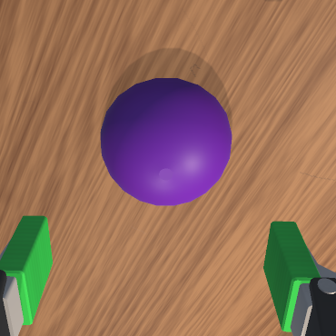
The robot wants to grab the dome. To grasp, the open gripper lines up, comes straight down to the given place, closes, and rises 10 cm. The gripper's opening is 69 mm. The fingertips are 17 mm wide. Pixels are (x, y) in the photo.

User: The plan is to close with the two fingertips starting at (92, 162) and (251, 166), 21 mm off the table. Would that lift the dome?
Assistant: No.
